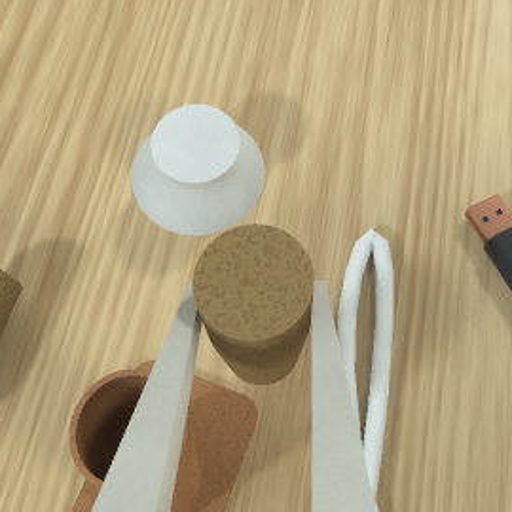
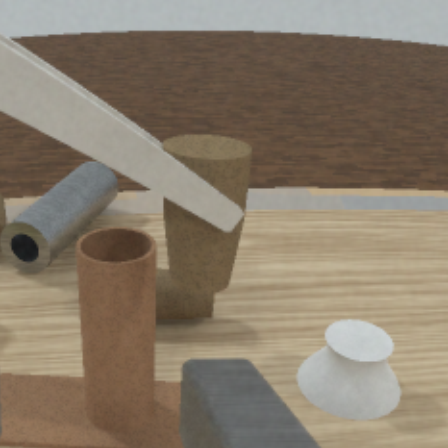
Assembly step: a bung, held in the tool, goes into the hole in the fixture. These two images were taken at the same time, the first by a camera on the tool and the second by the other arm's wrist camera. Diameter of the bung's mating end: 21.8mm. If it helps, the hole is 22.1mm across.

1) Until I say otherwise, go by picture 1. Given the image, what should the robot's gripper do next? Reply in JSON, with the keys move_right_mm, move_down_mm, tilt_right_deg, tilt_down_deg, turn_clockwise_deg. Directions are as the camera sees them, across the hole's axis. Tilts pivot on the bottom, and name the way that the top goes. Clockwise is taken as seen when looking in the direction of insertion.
{"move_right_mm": -27.8, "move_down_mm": 17.4, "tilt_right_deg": 3, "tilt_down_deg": 2, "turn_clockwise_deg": 0}
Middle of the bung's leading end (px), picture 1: (262, 346)
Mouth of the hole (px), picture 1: (128, 429)
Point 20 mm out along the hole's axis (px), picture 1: (117, 406)
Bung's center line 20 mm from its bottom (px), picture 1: (258, 315)
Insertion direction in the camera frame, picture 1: [-0.05, 0.56, 0.83]
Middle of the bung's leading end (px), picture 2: (199, 279)
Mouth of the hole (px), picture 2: (116, 244)
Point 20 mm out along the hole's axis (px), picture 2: (114, 185)
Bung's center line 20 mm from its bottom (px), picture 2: (203, 213)
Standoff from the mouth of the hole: 0.7 mm
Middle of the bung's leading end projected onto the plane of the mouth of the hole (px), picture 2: (199, 282)
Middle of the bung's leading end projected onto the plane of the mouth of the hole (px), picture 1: (262, 347)
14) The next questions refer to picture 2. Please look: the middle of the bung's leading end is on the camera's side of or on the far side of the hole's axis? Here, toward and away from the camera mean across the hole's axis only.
Camera's side
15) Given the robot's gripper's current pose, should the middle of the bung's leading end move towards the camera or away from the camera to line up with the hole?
Away
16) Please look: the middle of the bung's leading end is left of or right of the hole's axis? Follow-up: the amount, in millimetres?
24.7 mm right
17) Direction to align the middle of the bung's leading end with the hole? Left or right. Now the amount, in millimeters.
24.7 mm left
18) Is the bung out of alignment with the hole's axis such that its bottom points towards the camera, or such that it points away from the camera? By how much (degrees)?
4 deg towards
